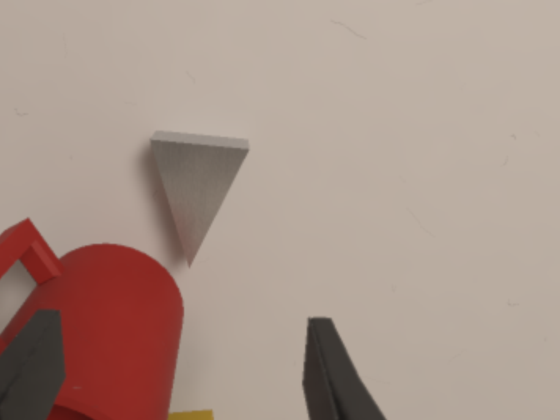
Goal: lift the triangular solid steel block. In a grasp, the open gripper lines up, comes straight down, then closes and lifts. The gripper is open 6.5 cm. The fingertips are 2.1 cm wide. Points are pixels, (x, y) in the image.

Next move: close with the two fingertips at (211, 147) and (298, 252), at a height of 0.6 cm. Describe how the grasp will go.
A finger hits the triangular solid steel block on the way in.
